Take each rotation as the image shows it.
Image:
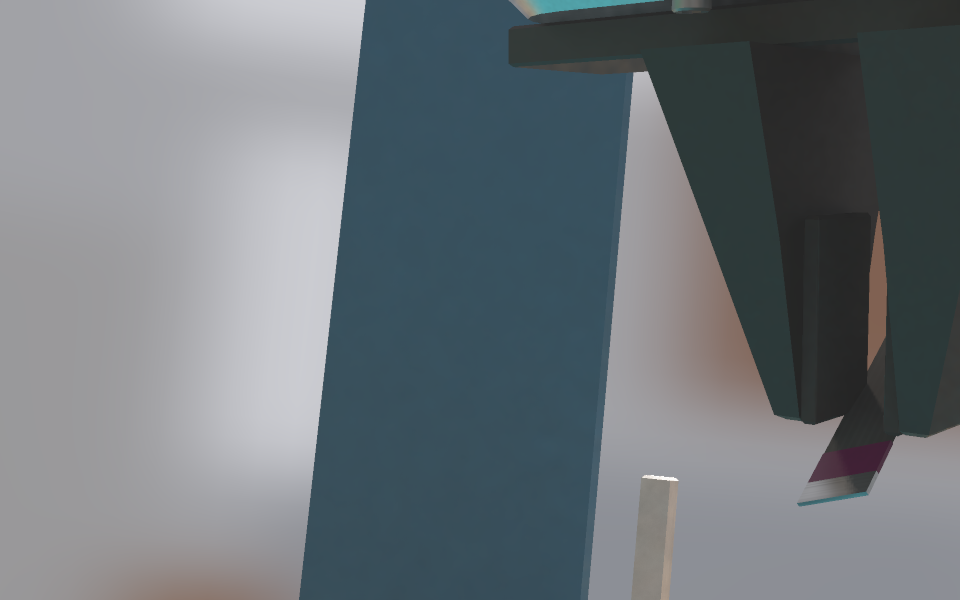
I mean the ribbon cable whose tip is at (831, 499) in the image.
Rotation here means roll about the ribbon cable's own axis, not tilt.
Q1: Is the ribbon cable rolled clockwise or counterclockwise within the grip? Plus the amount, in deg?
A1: counterclockwise, 18.2°

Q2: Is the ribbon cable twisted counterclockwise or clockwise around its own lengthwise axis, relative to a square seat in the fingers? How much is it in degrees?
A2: counterclockwise, 18.2°
